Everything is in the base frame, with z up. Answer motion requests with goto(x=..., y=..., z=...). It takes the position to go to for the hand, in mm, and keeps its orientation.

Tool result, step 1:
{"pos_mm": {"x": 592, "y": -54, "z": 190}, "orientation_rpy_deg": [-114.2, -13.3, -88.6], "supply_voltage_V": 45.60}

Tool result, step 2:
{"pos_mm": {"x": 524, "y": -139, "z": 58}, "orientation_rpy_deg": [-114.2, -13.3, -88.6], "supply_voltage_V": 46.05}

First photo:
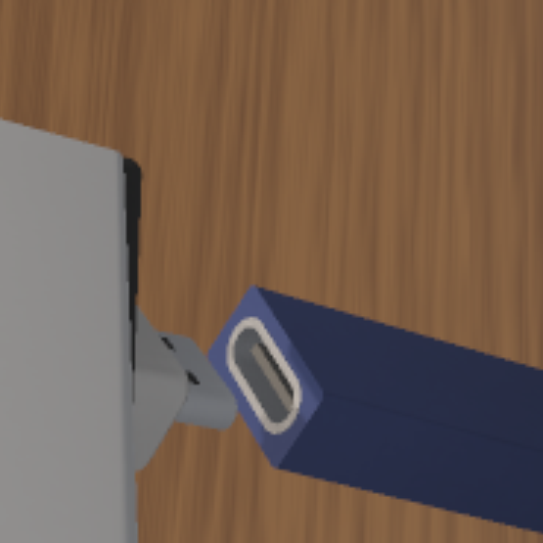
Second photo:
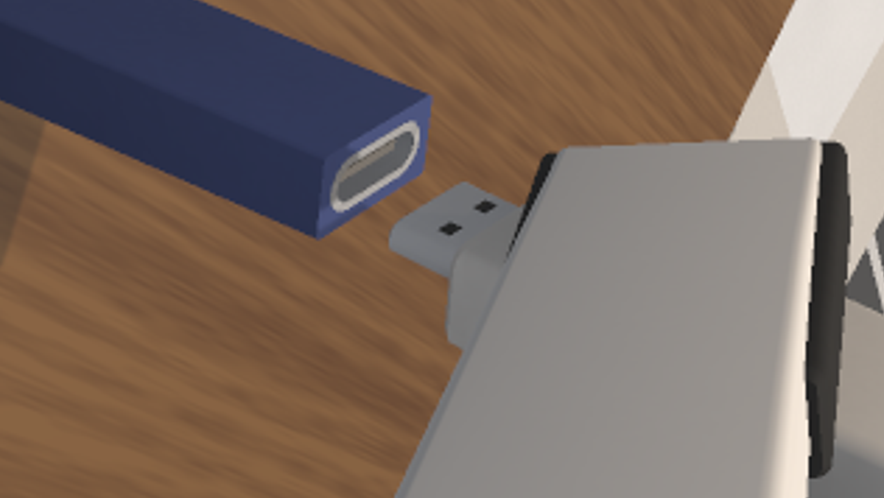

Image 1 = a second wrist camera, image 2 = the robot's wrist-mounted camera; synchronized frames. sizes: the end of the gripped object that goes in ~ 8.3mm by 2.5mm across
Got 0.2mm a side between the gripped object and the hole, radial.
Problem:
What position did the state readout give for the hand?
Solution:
{"x": 524, "y": -139, "z": 58}

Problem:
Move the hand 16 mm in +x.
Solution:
goto(x=540, y=-139, z=58)

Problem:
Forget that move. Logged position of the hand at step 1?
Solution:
{"x": 592, "y": -54, "z": 190}

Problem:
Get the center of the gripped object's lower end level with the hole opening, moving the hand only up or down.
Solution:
goto(x=524, y=-139, z=52)
